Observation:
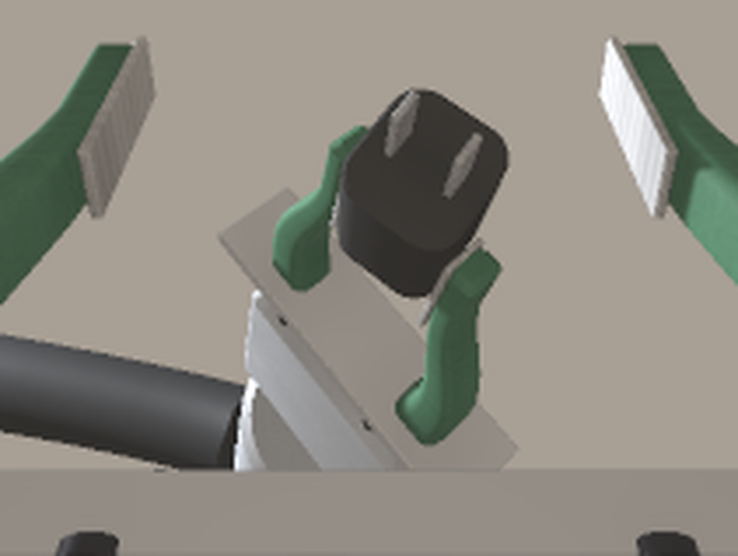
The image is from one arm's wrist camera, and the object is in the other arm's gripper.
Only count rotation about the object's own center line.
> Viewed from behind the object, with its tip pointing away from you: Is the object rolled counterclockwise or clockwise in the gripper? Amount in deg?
12.0 deg clockwise

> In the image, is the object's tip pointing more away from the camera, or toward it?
toward
